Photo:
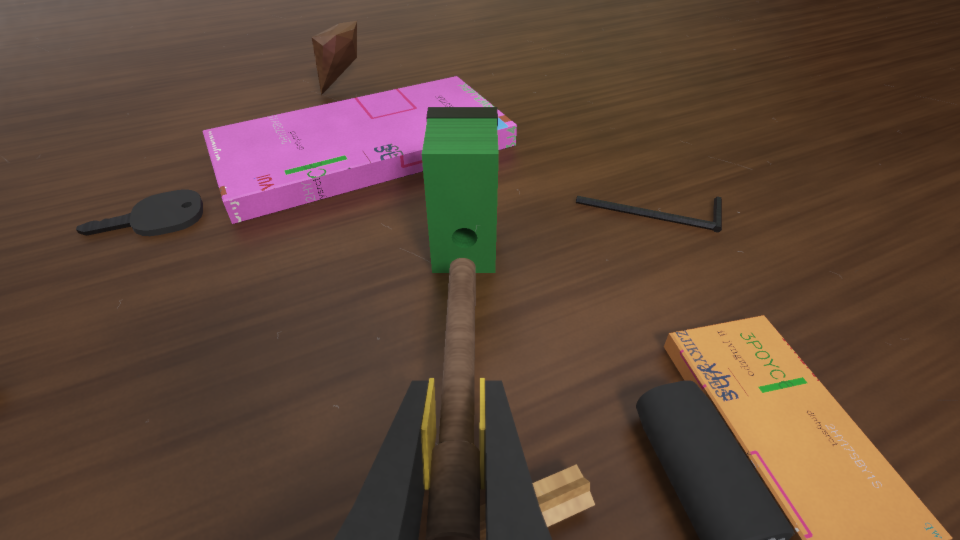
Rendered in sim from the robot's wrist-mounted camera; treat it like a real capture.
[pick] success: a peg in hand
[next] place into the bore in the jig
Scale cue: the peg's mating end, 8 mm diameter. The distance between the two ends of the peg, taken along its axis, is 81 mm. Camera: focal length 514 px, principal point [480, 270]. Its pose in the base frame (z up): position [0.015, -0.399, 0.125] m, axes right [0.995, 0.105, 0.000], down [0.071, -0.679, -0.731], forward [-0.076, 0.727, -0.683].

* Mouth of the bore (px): [464, 238]
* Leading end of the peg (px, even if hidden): [462, 266]
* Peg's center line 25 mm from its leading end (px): [460, 327]
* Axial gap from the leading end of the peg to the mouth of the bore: 14.7 mm
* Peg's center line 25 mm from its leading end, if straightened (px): [460, 327]
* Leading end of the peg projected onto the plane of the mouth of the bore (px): [463, 236]
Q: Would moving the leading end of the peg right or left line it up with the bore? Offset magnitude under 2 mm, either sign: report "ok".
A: ok
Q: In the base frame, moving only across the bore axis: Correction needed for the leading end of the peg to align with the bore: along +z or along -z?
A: -z
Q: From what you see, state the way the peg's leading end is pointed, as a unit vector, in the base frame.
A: [-0.10, 0.99, 0.00]
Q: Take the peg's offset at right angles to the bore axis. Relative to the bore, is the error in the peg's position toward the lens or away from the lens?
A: Toward the lens
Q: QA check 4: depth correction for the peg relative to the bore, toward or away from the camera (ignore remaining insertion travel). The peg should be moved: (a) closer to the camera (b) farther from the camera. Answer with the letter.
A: b
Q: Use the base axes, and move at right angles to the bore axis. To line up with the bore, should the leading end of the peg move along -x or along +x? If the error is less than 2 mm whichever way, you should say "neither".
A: neither
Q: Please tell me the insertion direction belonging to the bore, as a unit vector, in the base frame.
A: [-0.10, 0.99, 0.00]
